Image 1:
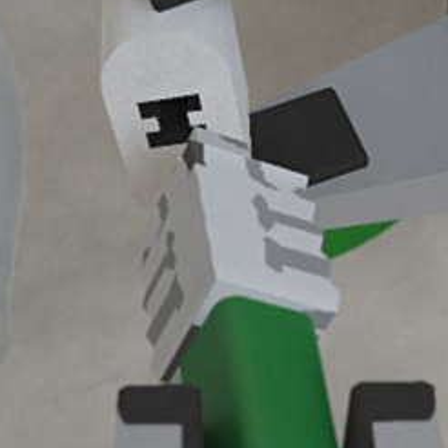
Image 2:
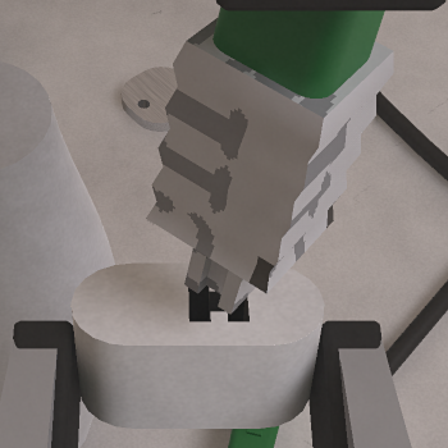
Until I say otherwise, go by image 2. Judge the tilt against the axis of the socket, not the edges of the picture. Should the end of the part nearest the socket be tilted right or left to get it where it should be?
right

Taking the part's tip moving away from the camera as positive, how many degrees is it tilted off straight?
7°

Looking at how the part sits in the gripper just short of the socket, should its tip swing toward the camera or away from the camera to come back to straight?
Its tip should swing 7° toward the camera.

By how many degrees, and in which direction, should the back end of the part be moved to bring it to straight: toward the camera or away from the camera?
7°, away from the camera

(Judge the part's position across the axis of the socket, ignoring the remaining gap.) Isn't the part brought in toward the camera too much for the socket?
Yes

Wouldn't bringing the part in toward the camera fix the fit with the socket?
No

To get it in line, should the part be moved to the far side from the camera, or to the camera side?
To the far side from the camera, 4.3 mm.

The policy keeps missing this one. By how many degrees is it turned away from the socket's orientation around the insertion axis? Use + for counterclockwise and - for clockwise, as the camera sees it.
-35°

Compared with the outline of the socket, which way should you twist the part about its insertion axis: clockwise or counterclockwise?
Twist it counterclockwise.
